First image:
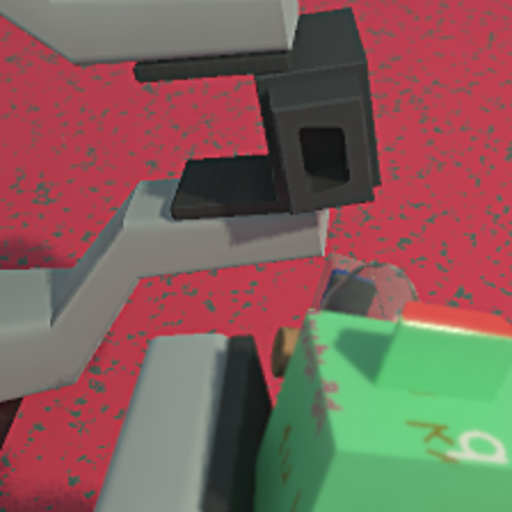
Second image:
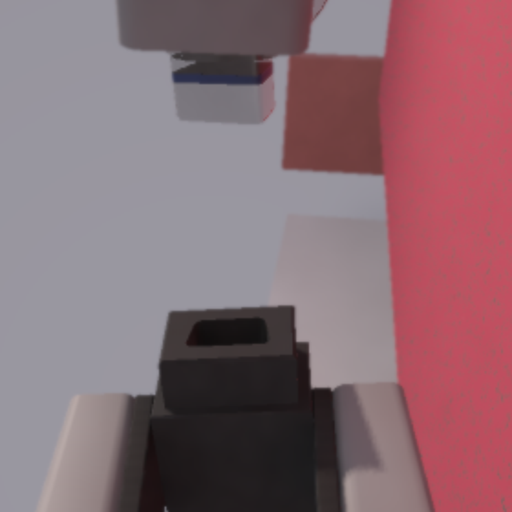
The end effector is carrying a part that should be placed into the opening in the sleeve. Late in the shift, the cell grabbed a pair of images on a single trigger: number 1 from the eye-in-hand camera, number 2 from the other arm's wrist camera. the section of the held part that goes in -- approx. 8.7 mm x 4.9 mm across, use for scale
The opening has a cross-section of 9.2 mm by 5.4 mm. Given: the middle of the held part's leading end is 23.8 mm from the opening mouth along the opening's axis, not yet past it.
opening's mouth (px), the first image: x=325, y=158
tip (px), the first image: x=338, y=287
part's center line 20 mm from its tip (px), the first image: x=371, y=416
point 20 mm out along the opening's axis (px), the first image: x=342, y=250
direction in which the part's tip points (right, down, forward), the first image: [-0.19, -0.60, 0.78]
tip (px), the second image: x=229, y=115
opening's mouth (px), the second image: x=228, y=331
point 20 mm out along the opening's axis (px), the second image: x=211, y=153
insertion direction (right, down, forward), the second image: [0.10, 0.79, 0.61]
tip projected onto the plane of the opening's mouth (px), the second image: x=247, y=336
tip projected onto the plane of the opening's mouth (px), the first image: x=319, y=174

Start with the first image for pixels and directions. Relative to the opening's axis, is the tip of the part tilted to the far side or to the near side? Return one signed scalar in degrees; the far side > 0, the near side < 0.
0.0

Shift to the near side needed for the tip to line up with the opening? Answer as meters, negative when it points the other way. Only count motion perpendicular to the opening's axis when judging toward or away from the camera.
+0.002

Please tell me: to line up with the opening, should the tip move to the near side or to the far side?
near side

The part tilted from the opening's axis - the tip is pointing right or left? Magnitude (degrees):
left, 2.7°

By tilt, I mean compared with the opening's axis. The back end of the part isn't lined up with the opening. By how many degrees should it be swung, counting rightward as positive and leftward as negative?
-2.7°

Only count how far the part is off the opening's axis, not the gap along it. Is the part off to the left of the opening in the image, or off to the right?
It's off to the left.

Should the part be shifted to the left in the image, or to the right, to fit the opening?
It should be shifted to the right.

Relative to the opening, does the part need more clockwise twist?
No.

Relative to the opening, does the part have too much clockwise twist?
Yes.
